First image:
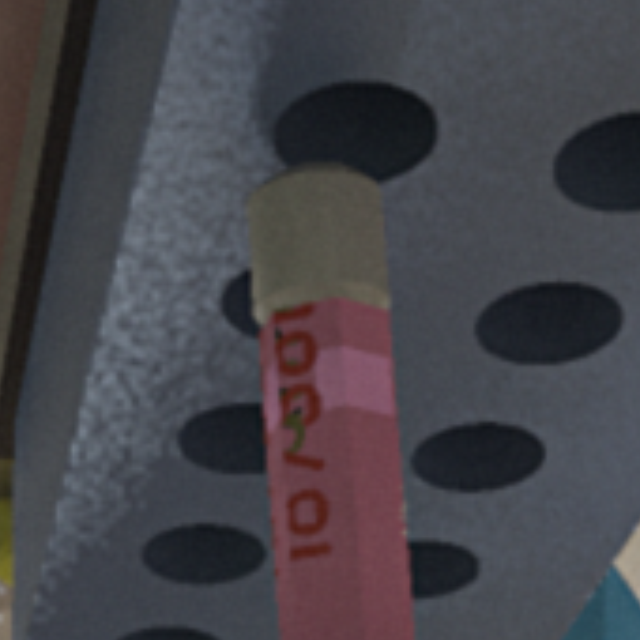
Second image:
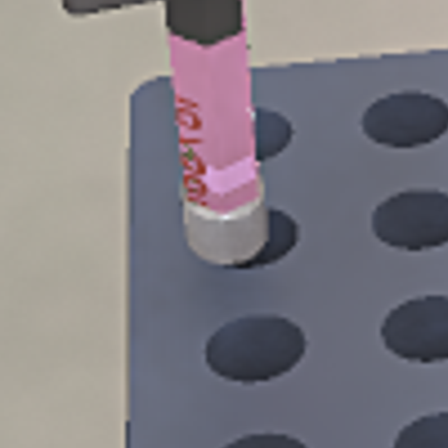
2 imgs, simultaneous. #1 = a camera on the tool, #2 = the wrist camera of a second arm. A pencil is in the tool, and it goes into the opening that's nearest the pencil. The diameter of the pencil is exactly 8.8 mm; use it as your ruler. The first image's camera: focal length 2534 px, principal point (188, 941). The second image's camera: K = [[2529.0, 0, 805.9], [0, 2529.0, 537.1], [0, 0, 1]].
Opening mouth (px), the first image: (355, 135)
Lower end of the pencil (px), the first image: (312, 185)
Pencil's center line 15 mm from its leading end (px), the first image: (329, 405)
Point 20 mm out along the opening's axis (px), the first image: (366, 402)
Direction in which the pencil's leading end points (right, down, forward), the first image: [-0.06, -0.99, 0.13]
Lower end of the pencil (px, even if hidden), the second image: (227, 238)
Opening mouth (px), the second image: (250, 237)
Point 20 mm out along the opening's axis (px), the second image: (222, 93)
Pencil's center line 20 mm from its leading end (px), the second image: (215, 117)
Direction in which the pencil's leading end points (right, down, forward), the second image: [-0.13, 0.54, 0.83]
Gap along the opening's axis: 2 mm
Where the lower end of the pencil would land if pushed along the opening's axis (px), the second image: (230, 254)
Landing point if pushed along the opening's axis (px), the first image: (311, 157)
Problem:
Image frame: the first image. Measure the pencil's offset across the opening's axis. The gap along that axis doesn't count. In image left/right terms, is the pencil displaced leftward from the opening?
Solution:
Yes
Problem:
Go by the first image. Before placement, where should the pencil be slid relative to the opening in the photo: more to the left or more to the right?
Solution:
It should be slid more to the right.
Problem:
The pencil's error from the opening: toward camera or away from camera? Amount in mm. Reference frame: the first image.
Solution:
Away from camera, 2 mm.
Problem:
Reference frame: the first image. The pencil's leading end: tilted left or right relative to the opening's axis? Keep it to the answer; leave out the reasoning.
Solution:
Left
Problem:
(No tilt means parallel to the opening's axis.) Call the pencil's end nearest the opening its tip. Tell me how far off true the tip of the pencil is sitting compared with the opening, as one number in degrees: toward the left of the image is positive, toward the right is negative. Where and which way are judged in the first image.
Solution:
2°
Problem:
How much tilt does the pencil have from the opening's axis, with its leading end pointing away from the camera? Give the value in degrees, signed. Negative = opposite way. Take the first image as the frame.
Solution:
-12
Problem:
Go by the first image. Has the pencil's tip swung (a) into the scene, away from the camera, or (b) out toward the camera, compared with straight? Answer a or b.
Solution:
b
